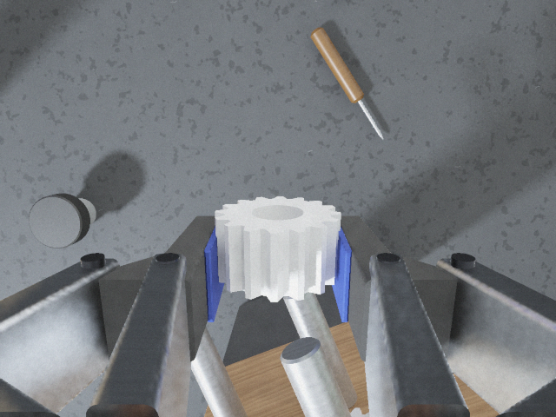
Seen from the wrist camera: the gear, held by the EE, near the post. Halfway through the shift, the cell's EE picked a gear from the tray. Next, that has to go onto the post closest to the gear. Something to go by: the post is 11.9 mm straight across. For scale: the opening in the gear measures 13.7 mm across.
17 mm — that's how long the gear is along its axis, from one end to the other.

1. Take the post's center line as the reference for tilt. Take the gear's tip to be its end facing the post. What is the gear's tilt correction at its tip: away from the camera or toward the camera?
The tip needs 11° toward the camera.
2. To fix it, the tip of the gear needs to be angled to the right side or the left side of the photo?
It needs to be angled to the right side.
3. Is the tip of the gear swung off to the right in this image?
No.
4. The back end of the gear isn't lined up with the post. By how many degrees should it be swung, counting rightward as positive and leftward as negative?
-21°
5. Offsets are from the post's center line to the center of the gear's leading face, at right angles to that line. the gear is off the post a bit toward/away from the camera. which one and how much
away, 3 mm
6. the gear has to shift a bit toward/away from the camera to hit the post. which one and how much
toward, 3 mm
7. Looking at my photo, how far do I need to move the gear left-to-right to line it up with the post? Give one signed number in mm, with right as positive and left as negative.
-3 mm
